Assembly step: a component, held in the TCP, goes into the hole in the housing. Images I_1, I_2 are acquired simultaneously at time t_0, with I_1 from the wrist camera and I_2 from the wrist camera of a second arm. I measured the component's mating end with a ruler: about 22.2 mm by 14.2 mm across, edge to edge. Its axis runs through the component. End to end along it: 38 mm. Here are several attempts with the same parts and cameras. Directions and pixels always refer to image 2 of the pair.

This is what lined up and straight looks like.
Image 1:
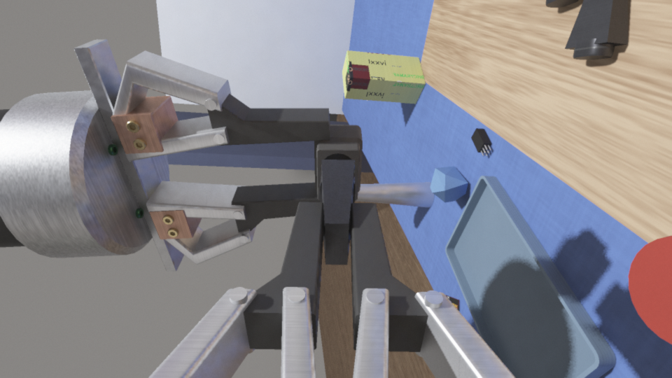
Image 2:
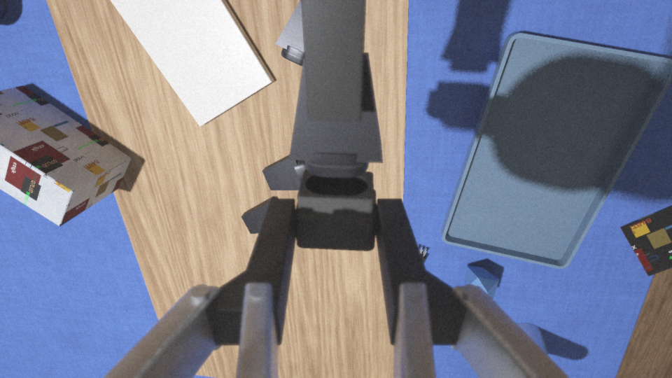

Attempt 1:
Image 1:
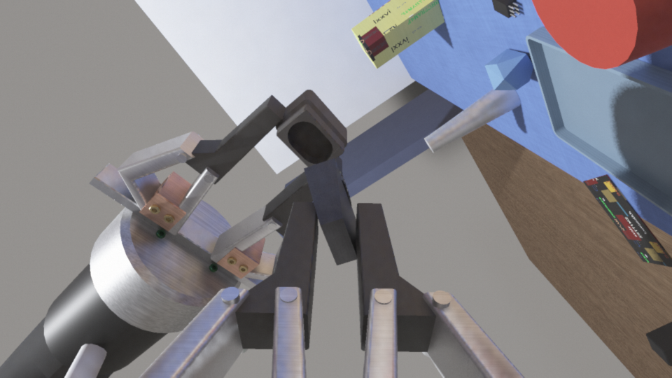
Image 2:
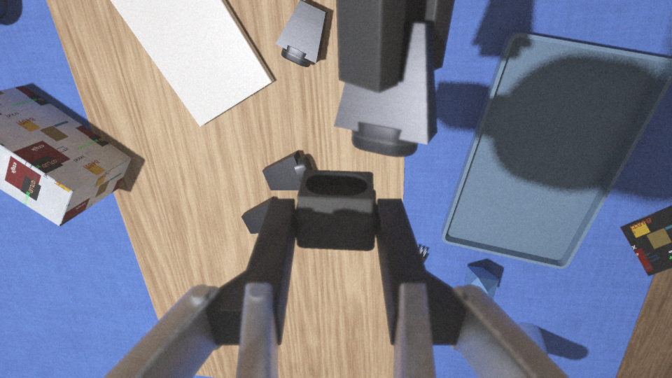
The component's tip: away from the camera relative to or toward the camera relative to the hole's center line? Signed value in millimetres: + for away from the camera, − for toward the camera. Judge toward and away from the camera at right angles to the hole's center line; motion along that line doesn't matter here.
-1.4
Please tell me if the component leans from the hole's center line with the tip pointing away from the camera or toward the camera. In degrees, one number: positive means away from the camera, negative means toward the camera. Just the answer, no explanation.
-7
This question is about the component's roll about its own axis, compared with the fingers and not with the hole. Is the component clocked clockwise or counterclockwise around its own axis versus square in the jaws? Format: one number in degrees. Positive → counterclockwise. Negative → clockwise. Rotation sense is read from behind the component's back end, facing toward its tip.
18
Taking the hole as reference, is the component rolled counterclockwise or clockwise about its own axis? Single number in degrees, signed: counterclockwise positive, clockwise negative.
-23

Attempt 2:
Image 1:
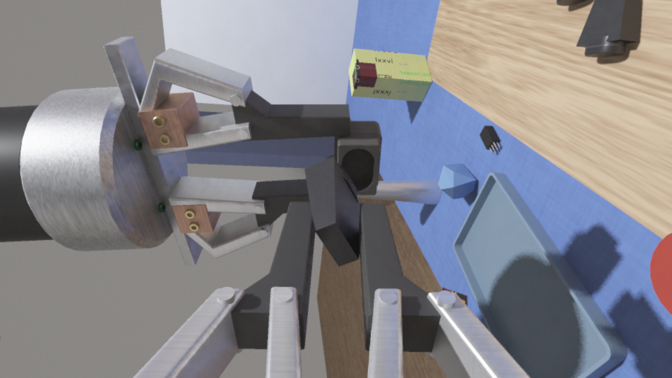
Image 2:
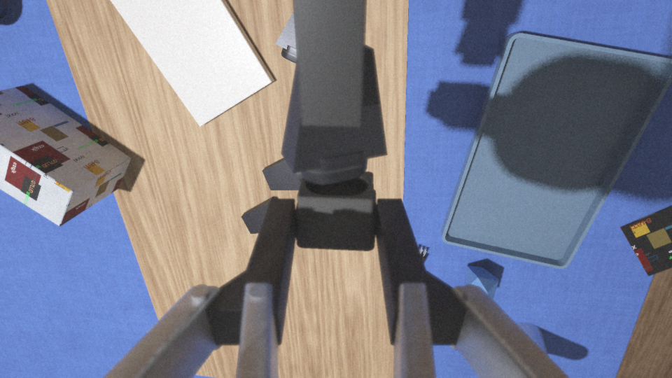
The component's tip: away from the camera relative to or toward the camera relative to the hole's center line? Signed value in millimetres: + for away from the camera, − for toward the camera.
-9.6
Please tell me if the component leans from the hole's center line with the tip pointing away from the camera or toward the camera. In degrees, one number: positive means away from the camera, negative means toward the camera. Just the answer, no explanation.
-1
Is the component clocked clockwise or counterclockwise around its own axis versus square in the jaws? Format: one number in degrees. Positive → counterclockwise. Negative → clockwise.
27
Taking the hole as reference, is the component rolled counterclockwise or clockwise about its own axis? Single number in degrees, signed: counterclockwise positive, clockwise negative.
27

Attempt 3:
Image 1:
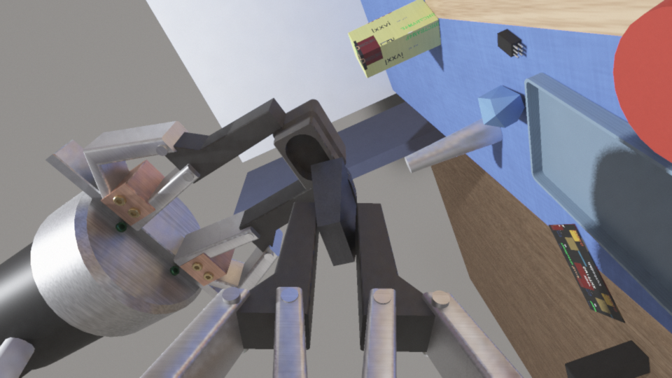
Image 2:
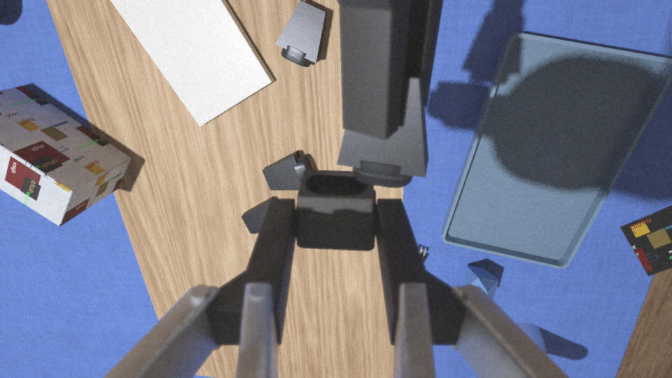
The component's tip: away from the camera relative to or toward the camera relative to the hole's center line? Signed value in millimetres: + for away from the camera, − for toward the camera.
4.6
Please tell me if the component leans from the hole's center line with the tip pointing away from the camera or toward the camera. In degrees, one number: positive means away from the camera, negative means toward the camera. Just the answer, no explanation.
0
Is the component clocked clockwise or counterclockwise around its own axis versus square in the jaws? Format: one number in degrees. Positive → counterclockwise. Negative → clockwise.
17
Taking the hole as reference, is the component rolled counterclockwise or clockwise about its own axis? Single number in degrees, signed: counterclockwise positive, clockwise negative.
-13

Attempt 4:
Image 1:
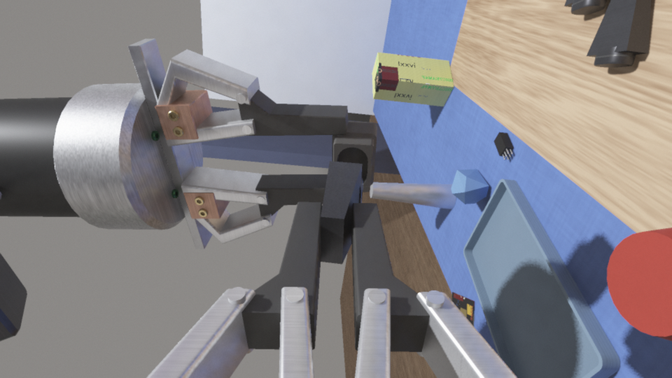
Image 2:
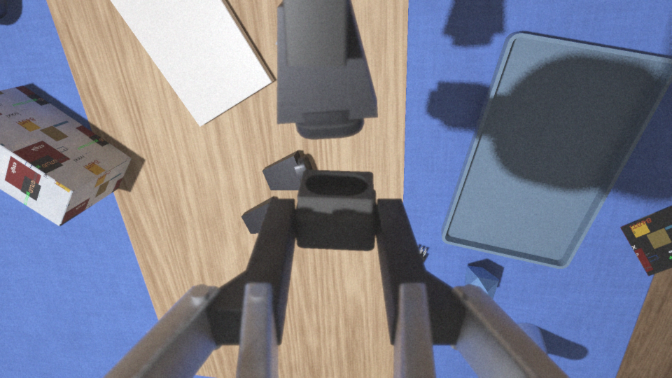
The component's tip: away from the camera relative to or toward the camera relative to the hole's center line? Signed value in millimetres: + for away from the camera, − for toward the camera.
-0.8
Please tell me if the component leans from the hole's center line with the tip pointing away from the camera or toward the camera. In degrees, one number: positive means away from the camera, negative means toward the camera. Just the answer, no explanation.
2
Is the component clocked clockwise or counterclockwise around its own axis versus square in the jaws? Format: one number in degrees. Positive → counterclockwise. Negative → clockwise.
-1
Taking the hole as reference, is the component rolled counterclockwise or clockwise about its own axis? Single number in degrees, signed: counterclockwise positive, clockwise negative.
0

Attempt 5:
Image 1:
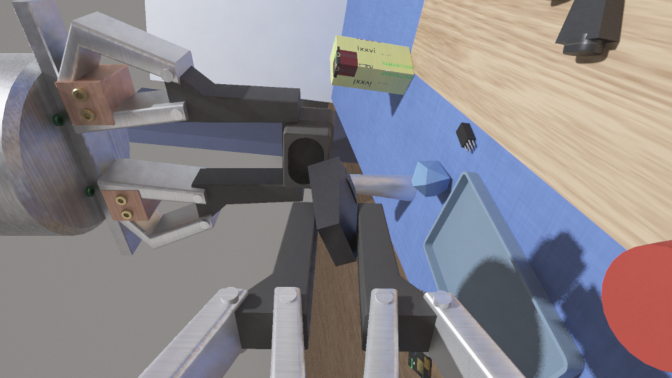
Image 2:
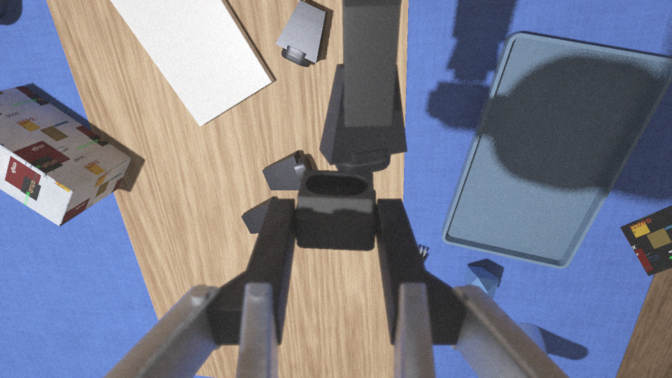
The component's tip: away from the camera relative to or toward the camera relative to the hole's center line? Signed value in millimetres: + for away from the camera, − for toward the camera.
13.0
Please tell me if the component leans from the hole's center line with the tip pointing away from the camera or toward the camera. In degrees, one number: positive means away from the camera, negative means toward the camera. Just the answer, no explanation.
-1
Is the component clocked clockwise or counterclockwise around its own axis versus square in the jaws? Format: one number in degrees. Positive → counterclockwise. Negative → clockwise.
20
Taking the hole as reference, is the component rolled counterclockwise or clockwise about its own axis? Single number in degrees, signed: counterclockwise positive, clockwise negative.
24
